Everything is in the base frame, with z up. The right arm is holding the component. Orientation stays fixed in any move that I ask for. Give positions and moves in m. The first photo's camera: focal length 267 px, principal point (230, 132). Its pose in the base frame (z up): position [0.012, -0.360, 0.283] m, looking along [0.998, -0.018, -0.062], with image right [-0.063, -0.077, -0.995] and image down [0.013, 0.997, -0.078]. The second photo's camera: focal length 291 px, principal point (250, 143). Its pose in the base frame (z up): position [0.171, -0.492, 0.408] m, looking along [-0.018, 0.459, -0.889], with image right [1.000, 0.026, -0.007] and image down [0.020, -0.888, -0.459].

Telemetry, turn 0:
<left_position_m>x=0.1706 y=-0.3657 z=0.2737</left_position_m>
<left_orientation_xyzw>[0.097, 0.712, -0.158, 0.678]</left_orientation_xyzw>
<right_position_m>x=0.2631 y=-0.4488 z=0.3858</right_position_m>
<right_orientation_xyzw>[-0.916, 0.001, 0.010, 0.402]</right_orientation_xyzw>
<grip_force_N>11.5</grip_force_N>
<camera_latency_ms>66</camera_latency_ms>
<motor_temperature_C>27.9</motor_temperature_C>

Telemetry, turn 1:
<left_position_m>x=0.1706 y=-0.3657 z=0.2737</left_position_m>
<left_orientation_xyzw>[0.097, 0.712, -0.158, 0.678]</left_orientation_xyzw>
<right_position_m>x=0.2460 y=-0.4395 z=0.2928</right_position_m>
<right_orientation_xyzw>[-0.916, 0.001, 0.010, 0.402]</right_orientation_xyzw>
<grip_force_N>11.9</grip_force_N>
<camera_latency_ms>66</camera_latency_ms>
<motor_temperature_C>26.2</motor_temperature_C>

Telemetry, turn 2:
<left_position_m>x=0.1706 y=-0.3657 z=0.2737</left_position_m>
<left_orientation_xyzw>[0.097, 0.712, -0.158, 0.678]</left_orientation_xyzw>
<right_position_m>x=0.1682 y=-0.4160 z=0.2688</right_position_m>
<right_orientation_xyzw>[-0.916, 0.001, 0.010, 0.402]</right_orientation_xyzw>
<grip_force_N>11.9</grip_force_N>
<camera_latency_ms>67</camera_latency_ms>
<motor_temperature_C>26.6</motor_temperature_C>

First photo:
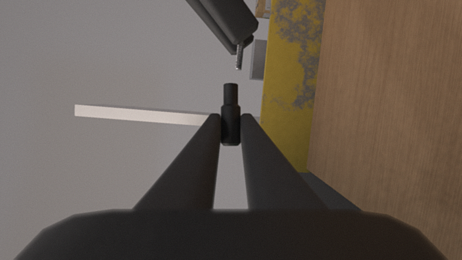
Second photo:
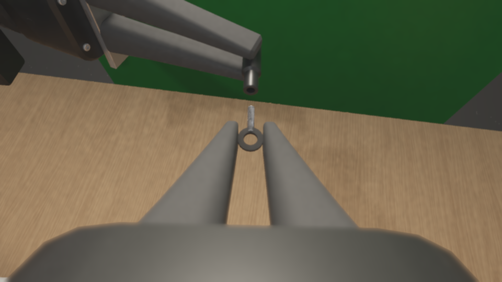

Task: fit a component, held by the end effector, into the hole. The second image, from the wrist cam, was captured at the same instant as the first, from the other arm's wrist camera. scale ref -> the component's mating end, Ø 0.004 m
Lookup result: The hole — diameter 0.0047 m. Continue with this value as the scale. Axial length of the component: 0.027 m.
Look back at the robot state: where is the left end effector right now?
x=0.1706 y=-0.3657 z=0.2737
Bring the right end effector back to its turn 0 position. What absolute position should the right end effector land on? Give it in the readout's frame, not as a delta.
x=0.2631 y=-0.4488 z=0.3858
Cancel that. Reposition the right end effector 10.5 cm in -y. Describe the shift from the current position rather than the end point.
x=0.0000 y=-0.1050 z=0.0000
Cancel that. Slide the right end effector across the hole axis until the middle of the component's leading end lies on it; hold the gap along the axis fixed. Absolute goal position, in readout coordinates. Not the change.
x=0.1677 y=-0.4157 z=0.2732
